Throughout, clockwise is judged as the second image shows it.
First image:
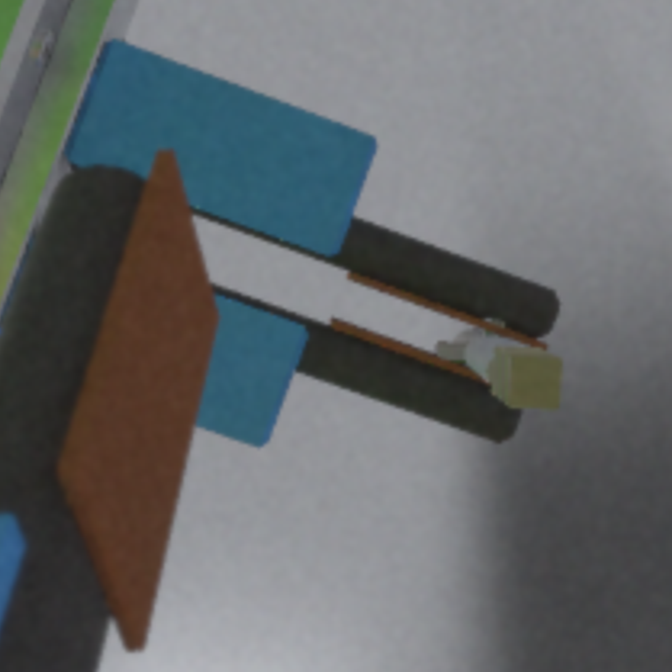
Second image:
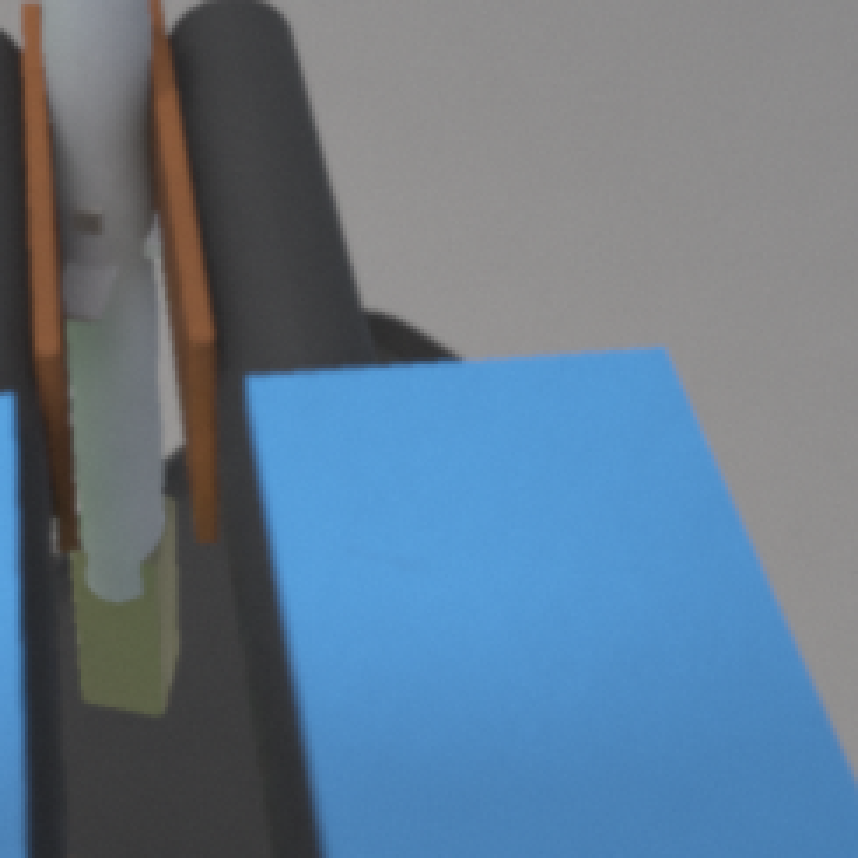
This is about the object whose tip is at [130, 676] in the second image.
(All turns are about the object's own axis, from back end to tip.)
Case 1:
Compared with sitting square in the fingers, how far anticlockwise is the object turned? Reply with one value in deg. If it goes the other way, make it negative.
-16
